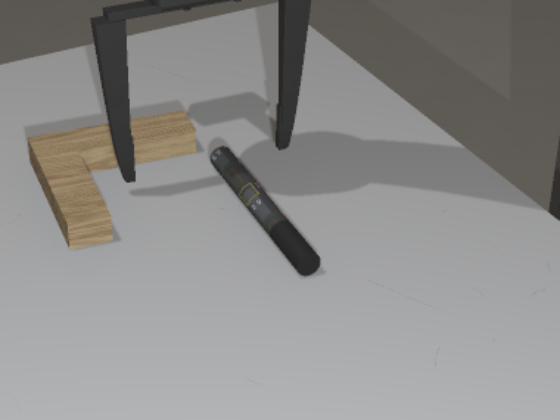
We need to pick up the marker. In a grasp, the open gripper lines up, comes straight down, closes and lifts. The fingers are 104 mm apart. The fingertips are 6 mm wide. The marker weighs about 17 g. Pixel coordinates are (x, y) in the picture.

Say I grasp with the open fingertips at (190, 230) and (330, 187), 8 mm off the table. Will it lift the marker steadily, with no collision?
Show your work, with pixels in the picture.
Way in: clear.
The fingers overlap it by 8 mm from their tips.
Width at the pads: 16 mm
Once gripped, the pads press on it about 5° from head-on.
Weight: about 17 g
Center of mass: (262, 207), 0 mm horizontally from the middle of where it's gripped
The pads can hold that.
Answer: Yes.
